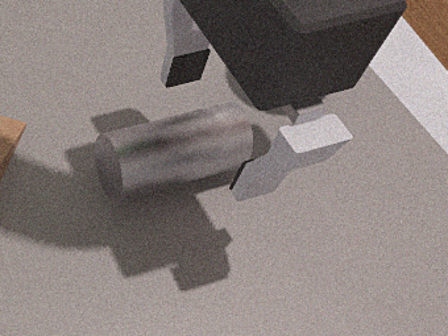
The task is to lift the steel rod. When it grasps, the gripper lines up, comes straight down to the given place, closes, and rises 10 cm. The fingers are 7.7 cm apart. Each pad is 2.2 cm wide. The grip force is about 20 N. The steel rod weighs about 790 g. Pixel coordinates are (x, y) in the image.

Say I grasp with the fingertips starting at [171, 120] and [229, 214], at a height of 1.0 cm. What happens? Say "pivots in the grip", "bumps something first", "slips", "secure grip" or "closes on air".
secure grip
